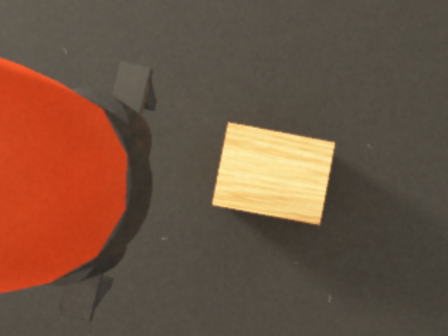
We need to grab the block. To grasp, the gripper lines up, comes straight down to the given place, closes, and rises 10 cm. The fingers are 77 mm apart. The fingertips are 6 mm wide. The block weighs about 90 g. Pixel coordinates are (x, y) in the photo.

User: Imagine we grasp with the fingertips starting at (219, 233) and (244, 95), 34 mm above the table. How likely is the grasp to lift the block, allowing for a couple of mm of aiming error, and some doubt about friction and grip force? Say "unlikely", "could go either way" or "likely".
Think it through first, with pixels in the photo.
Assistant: Way in: clear.
The fingers overlap it by 30 mm from their tips.
Width at the pads: 42 mm
Once gripped, the pads press on it head-on.
Weight: about 90 g
Center of mass: (274, 176), 24 mm horizontally from the middle of where it's gripped
The pads can hold that.
Answer: likely
